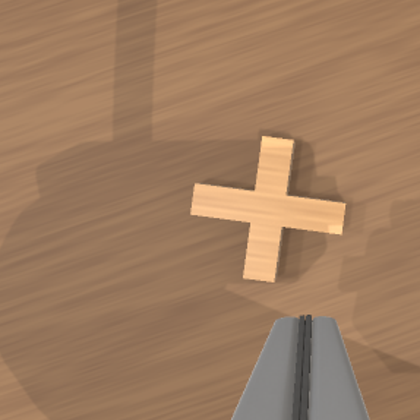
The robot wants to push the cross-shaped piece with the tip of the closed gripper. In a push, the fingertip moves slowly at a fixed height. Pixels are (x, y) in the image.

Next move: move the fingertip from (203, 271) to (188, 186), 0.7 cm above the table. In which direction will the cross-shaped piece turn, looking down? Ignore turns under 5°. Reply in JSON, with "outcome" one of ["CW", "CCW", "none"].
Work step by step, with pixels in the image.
In the image, it goes mostly up.
The center of mass is at (269, 208).
The push's line passes left of the center of mass.
Pushing up, left of the center of mass, turns it clockwise.
Answer: {"outcome": "CW"}
